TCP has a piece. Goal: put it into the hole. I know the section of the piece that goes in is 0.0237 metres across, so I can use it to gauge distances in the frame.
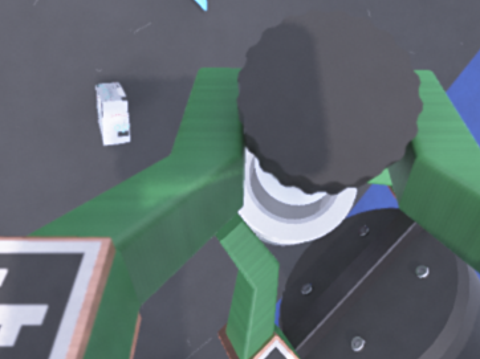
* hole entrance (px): [293, 173]
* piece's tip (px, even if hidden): [296, 162]
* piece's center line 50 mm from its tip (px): [321, 109]
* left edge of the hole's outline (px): [249, 173]
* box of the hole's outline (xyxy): [249, 130, 336, 219]
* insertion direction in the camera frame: [-0.03, 0.35, 0.94]
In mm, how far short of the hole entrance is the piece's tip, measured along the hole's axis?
Unclear from nearly end-on: roughly 3 to 18 mm. A look from the side would help.
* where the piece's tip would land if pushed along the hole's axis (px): [293, 168]
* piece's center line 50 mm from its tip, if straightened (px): [320, 108]
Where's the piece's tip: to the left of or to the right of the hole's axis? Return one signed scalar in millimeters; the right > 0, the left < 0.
+0.2
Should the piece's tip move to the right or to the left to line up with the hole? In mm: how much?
left, 0.2 mm
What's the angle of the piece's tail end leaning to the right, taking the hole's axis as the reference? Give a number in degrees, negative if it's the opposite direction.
0
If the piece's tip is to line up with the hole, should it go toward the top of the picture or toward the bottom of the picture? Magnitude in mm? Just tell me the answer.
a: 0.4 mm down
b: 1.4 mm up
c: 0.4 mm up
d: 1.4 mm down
d
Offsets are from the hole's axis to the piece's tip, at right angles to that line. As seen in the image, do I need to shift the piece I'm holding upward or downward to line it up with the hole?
downward
